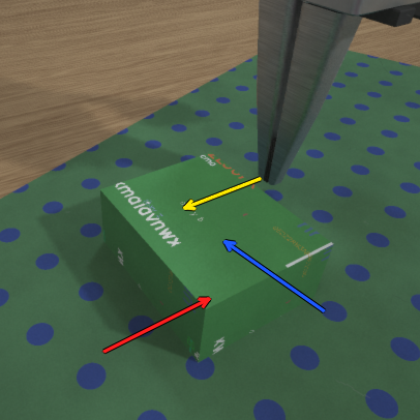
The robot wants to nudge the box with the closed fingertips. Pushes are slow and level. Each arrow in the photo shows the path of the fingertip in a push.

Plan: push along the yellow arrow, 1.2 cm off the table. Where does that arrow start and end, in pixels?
From [259, 178] to [185, 207]

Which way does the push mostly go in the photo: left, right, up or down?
left

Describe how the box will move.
It slides, and turns counterclockwise by about 20° (seen from above).
